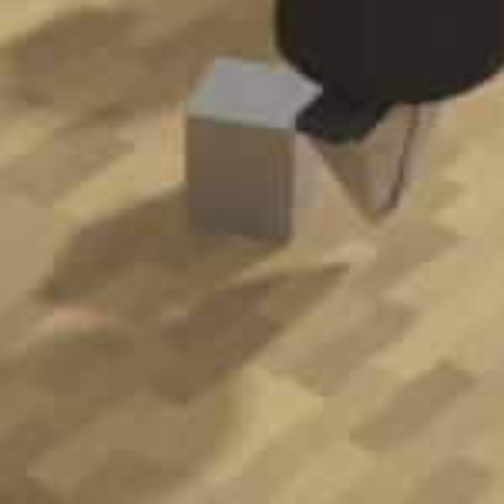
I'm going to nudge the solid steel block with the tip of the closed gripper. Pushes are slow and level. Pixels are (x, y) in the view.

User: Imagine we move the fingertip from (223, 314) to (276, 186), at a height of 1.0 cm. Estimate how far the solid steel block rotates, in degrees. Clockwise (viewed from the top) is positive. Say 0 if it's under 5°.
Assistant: -69
